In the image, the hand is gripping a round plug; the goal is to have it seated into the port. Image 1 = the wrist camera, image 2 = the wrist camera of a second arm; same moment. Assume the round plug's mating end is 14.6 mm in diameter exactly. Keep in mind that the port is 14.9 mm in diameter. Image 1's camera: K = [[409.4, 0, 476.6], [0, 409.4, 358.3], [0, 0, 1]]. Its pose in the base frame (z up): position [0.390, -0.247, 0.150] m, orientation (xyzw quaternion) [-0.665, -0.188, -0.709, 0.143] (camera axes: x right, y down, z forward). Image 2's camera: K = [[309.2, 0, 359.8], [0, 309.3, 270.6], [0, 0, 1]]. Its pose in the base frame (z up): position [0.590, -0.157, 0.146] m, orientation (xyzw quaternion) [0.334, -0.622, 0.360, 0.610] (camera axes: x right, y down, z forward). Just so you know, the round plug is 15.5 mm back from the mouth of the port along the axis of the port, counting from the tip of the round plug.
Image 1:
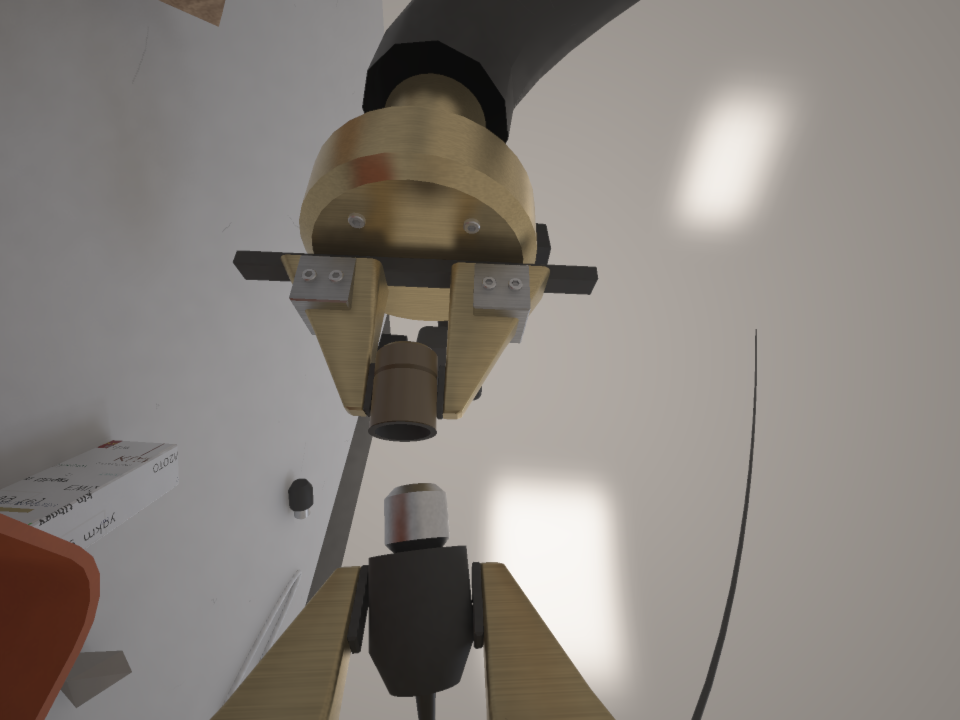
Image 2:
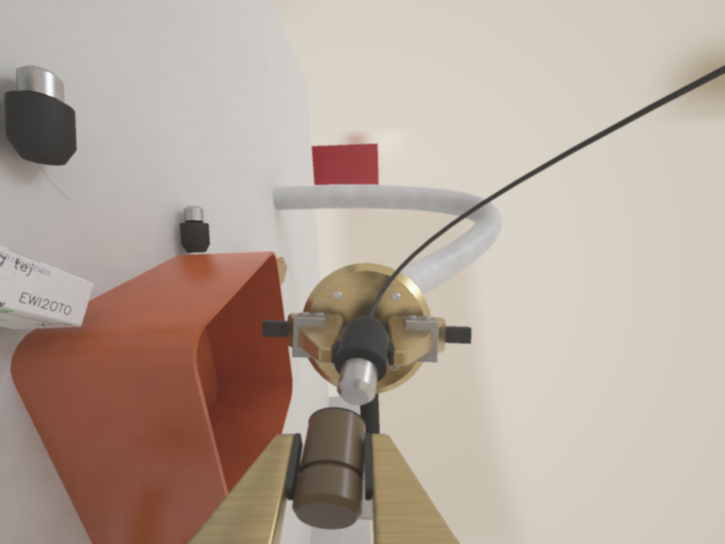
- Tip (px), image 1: (415, 487)
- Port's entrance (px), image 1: (402, 432)
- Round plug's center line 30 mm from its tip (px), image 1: (422, 637)
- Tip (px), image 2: (354, 396)
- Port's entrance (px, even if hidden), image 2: (337, 425)
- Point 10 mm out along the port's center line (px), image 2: (340, 397)
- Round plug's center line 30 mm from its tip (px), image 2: (365, 339)
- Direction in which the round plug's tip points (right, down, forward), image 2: [-0.14, 0.52, -0.84]
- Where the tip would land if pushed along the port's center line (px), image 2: (351, 437)
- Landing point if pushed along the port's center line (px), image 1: (417, 424)
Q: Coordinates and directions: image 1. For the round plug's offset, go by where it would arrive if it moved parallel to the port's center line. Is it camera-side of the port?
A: Yes.
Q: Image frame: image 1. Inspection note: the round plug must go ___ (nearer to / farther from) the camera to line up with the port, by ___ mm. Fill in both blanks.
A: Farther from, 7 mm
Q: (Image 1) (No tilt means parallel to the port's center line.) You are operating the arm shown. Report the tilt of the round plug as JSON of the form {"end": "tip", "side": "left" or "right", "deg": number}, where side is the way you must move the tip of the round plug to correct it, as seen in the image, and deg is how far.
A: {"end": "tip", "side": "right", "deg": 5.3}
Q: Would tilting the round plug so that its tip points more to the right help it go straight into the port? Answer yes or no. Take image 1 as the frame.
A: yes
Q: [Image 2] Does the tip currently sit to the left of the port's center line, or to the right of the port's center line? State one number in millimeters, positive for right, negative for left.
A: 5
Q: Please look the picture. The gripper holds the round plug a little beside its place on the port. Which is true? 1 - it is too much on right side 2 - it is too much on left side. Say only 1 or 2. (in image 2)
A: 1
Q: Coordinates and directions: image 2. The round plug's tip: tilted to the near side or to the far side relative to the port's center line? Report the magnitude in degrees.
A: Far side, 0.7 degrees
